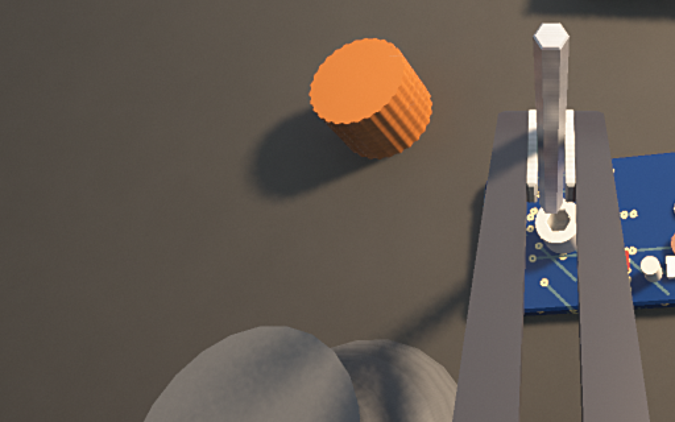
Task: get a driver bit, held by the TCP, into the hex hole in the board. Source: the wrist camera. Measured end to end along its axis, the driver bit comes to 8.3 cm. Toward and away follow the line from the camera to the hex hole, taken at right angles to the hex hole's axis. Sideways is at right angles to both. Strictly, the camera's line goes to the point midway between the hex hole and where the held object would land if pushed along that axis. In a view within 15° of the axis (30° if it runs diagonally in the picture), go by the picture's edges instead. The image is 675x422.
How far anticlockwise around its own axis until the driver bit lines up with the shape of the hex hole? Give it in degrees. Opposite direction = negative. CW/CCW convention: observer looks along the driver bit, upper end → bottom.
0
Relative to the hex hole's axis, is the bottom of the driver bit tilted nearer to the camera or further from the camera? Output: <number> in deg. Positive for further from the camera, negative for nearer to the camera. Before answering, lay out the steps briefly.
Bottom at [551, 204]
50 mm back along its center line: [551, 121]
If it were straight, that would be at [492, 105]
The difference has a component of 39.4 px nearer to the camera
At about 4.09 px/mm, that's 39.4 / 4.09 = 9.6 mm
Its upper end leans asin(9.6 / 50) = 11° that way, so its bottom points further from the camera
So: 11
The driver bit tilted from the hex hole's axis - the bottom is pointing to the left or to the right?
left
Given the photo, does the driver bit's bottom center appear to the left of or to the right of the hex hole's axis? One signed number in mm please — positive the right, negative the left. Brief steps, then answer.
Bottom at [551, 204], hex hole at [558, 220]
Gap along the axis ≈ 9.0 mm
Pushed straight in, it lands at [559, 218]
Its miss has a component of 2.1 px to the right
Scale that way ≈ 3.79 px/mm
Offset = 2.1 / 3.79 = 0.6 mm
So: 0.6
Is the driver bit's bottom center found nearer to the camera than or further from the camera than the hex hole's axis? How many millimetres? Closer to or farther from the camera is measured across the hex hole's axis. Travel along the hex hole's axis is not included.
0.4 mm further
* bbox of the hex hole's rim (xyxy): [546, 209, 569, 231]
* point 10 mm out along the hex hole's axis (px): [548, 205]
